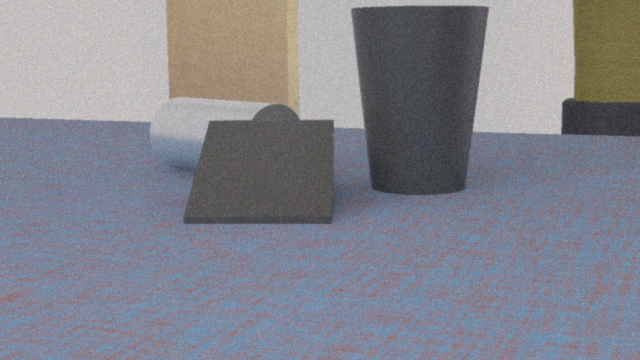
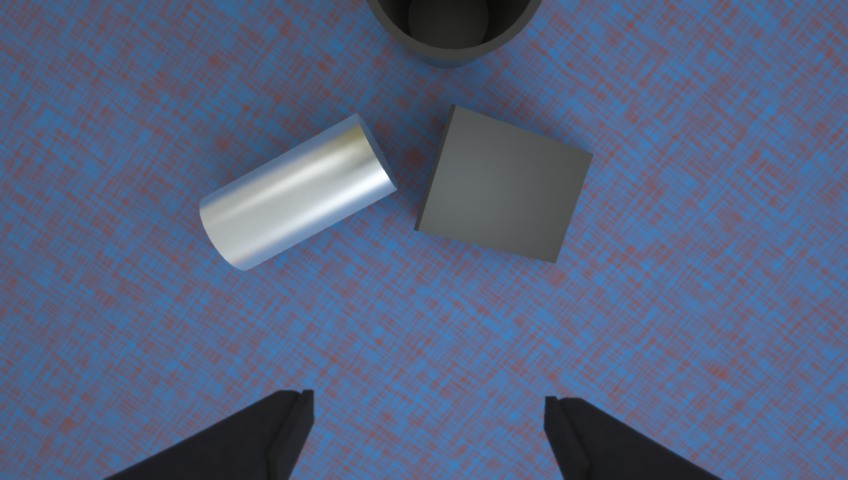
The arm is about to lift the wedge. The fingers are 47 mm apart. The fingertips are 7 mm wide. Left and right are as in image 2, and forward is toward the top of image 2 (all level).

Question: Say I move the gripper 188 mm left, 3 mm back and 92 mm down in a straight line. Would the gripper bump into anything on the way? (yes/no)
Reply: no
